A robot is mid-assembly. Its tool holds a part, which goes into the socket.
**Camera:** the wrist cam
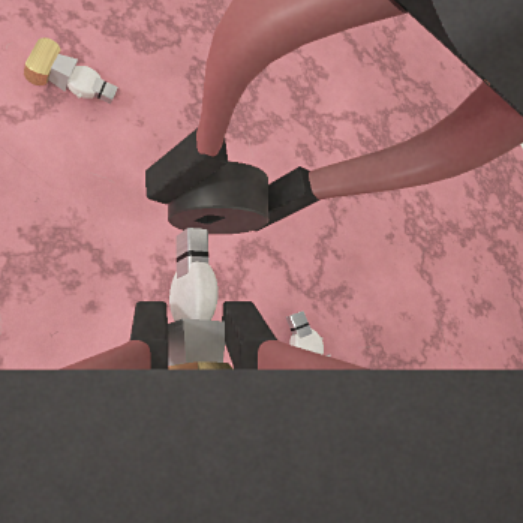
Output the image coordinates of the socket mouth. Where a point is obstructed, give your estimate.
(209, 219)
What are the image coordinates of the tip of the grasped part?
(190, 233)
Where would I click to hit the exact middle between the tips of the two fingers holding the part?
(194, 319)
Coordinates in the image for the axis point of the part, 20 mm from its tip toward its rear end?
(192, 294)
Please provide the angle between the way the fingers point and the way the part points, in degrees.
61
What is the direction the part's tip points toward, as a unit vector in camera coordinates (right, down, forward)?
[0.00, -0.94, 0.34]
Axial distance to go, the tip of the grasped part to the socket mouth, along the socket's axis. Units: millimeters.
8 mm
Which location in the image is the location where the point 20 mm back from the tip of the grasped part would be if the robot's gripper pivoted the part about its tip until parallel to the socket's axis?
(189, 295)
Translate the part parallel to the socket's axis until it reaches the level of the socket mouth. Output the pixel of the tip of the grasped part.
(191, 209)
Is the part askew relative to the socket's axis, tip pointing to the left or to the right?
left
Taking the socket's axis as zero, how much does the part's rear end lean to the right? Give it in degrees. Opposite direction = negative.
3
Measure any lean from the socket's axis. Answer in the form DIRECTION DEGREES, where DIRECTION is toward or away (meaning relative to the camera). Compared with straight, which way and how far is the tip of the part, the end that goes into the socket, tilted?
away 5
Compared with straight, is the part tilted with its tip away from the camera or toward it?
It's tilted with its tip away from the camera.
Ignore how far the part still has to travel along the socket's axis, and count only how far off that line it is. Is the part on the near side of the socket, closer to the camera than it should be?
Yes
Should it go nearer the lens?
No
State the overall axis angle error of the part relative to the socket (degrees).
6
